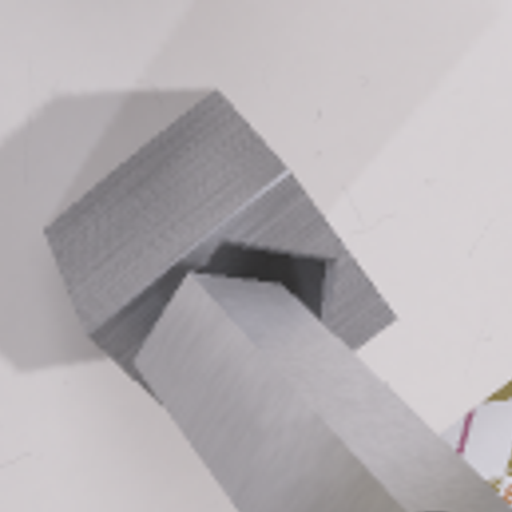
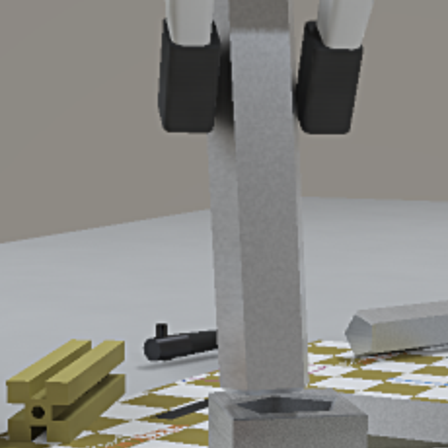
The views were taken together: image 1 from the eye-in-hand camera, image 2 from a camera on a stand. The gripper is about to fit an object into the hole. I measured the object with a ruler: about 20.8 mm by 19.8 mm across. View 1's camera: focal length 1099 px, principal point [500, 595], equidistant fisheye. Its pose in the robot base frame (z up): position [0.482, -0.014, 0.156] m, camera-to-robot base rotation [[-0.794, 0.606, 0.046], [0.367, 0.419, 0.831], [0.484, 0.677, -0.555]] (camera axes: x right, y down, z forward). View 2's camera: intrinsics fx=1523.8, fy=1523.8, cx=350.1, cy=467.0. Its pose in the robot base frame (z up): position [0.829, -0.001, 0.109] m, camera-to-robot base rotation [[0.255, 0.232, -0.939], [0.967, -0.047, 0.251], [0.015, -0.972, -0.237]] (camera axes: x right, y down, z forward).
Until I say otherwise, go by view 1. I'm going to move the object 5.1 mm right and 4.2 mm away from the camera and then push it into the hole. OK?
Not yet. Swing the object's tail end 5.8° left and 2.5° away from the camera, pivoting on its leading end. Then make that move, and slide it straight in.
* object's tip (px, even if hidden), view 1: [212, 338]
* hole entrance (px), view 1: [250, 325]
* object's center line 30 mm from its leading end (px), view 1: [317, 462]
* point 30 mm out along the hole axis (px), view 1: [339, 463]
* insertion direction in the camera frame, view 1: [-0.48, -0.68, 0.55]
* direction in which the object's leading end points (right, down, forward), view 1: [-0.55, -0.60, 0.58]
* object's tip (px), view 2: [268, 391]
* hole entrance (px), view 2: [285, 402]
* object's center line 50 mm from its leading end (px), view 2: [257, 165]
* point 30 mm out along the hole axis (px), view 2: [285, 271]
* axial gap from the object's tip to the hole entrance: 3.6 mm
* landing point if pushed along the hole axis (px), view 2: [268, 407]
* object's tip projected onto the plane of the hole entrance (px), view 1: [203, 324]
